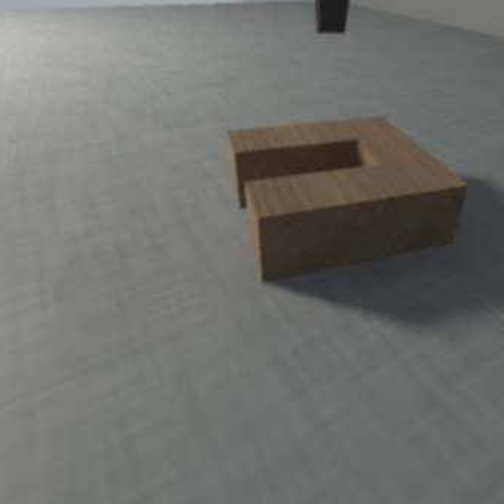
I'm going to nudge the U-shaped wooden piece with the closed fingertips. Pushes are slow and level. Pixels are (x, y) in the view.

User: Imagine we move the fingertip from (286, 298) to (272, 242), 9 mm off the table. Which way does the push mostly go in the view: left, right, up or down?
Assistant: up

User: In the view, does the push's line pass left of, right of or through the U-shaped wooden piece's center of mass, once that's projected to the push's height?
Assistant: Left of it

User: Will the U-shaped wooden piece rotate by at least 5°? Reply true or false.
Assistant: true
